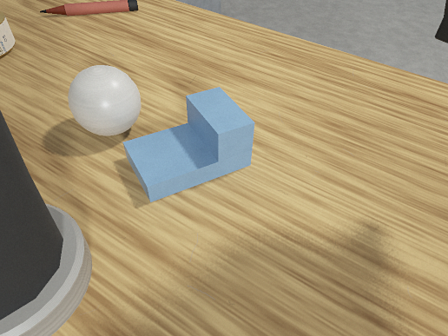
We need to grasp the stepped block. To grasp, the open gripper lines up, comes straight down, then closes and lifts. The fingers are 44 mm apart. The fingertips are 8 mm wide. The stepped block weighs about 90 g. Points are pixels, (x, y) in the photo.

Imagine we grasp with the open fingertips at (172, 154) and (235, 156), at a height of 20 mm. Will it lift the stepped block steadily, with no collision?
No
